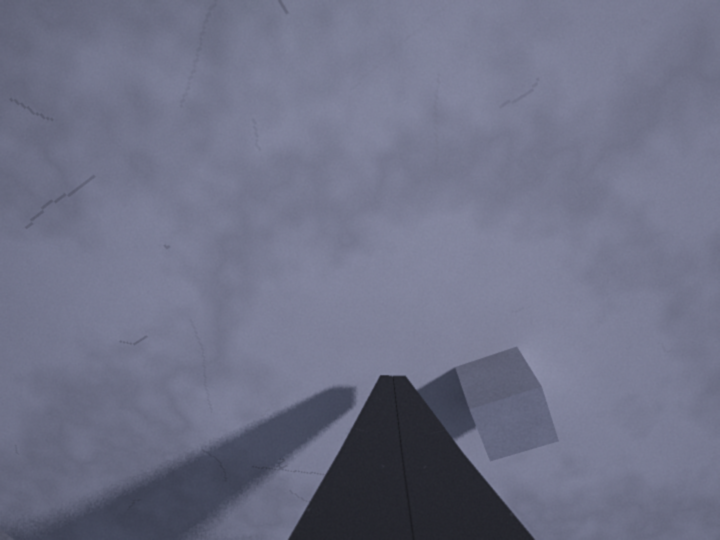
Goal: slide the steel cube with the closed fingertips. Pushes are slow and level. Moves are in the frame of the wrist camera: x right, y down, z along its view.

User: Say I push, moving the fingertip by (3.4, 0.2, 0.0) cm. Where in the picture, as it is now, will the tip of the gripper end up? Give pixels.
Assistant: (503, 390)

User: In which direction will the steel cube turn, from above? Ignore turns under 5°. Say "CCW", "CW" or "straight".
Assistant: CW
